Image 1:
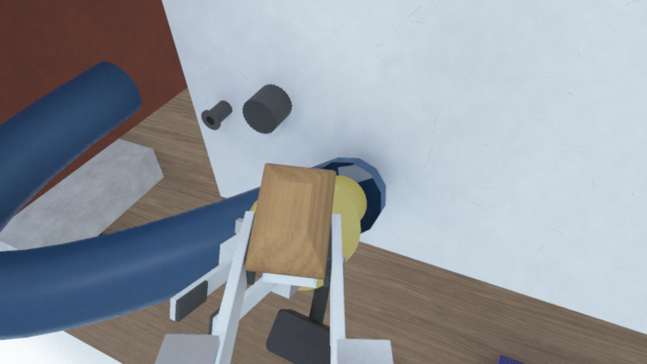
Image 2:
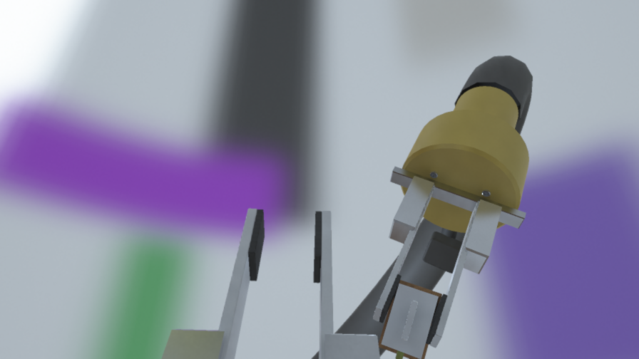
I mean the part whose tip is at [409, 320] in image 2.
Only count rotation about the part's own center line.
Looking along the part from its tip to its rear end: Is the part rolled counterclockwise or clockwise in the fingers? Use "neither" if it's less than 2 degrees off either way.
Counterclockwise
